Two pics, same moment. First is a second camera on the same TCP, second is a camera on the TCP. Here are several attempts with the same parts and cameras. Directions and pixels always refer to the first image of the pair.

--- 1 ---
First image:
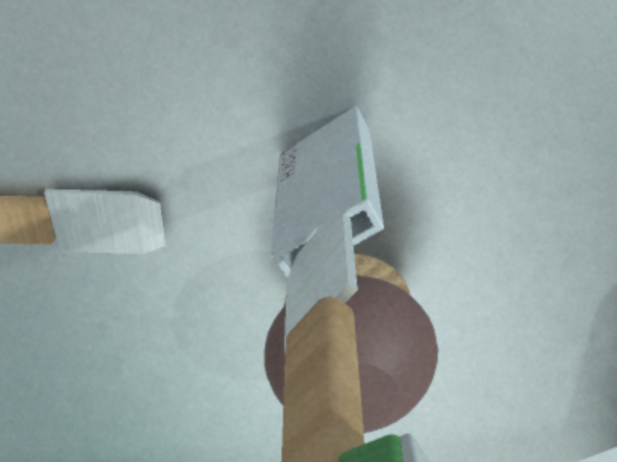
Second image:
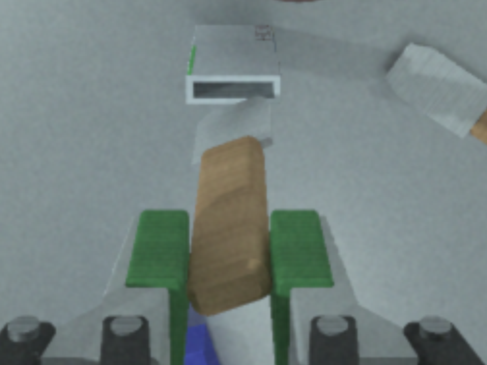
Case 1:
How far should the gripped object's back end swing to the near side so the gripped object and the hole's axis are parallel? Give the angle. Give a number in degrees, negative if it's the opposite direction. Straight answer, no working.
0
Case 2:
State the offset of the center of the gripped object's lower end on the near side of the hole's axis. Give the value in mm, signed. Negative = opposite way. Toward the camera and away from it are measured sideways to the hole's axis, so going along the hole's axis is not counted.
4
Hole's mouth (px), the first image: (326, 242)
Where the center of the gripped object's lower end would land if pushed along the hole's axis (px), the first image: (317, 229)
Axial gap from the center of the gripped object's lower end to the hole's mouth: 2 mm

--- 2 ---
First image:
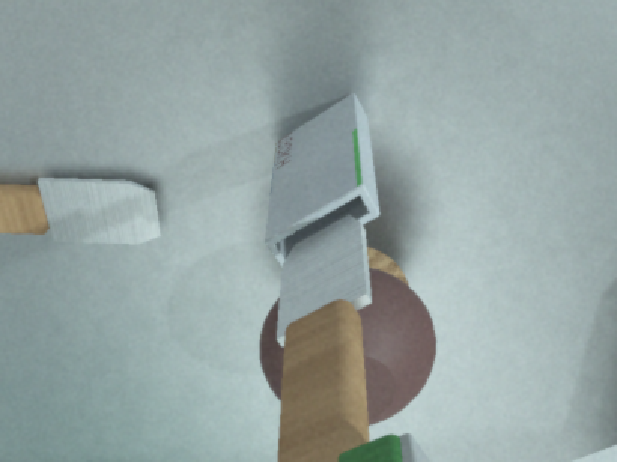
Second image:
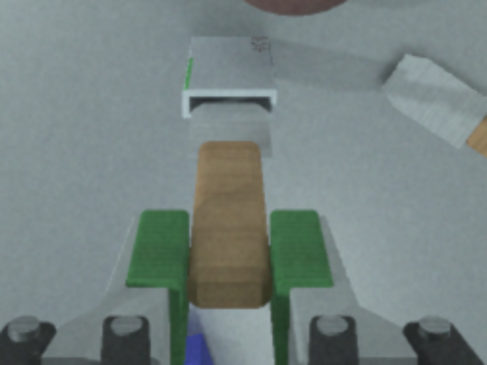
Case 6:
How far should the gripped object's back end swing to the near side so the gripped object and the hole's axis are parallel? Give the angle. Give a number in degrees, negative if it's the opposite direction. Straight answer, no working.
0
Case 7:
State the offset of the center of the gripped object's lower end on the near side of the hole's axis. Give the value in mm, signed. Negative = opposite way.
0
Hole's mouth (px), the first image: (321, 229)
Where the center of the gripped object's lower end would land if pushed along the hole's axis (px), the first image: (322, 229)
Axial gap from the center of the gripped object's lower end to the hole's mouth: 1 mm

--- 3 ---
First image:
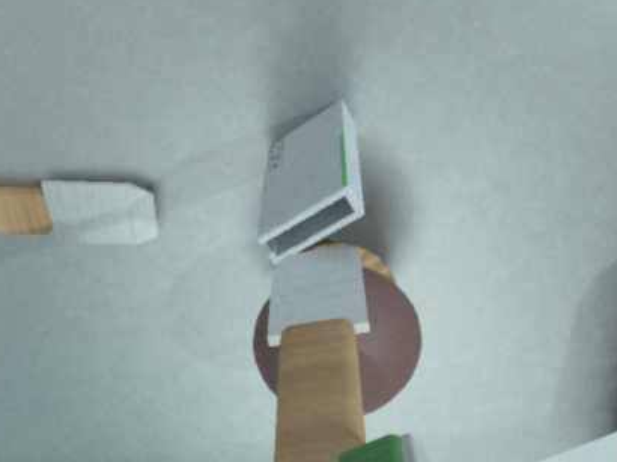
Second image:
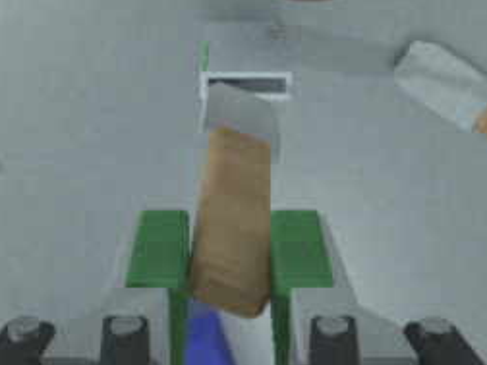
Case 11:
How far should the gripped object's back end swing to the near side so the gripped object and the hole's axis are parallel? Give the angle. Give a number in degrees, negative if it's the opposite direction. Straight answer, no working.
-3
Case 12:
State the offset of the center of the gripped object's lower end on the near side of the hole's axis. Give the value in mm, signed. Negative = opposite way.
-1
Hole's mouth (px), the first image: (309, 227)
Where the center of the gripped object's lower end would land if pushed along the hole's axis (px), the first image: (316, 230)
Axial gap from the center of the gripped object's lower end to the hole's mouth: 11 mm

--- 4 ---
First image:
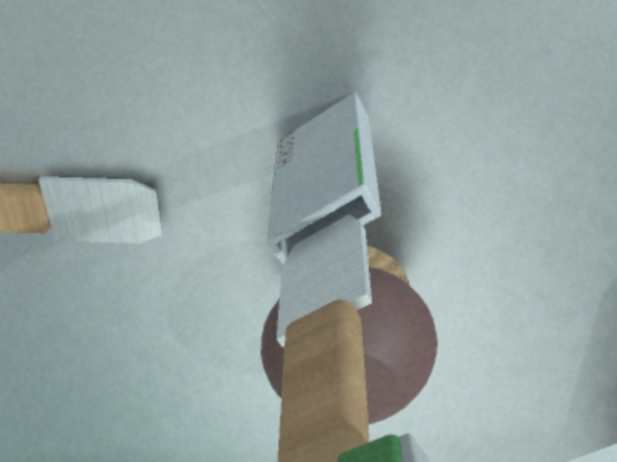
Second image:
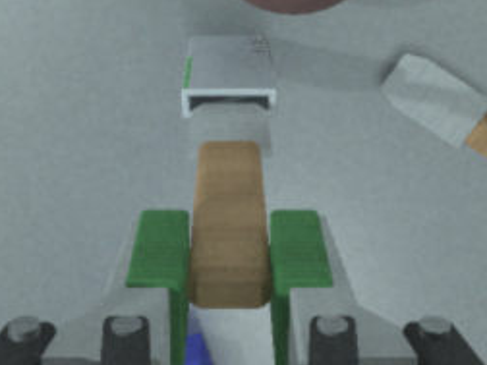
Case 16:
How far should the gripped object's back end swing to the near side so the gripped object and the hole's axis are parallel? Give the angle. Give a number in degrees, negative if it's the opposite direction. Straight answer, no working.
0
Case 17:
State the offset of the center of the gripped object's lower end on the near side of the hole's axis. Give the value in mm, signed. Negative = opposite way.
0
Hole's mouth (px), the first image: (322, 228)
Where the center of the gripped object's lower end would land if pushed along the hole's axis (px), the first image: (322, 228)
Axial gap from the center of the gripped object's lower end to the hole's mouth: 1 mm

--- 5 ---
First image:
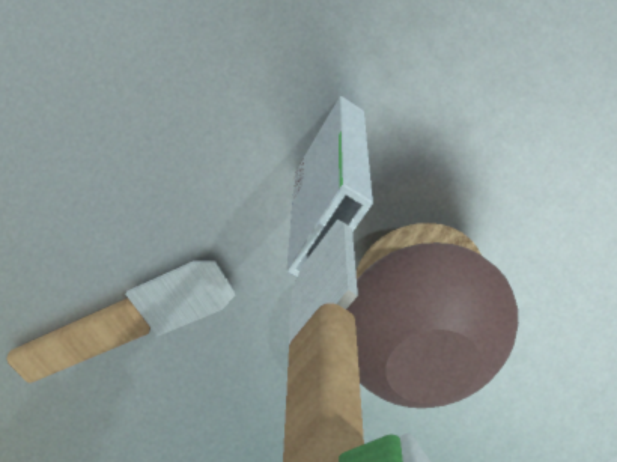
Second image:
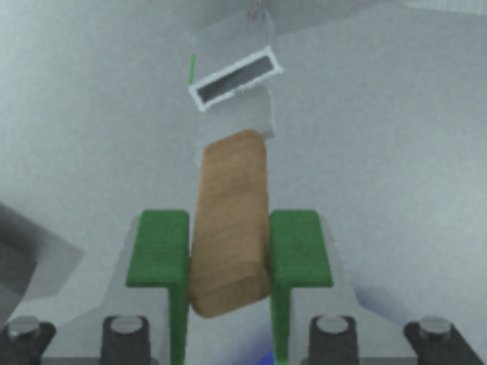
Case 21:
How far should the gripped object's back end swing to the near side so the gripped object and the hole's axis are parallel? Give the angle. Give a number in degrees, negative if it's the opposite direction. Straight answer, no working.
-2
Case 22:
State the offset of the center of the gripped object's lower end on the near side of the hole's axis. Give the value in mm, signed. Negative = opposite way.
2
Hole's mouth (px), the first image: (327, 238)
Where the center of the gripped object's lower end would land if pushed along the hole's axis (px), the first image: (321, 231)
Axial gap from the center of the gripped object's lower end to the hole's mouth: 7 mm
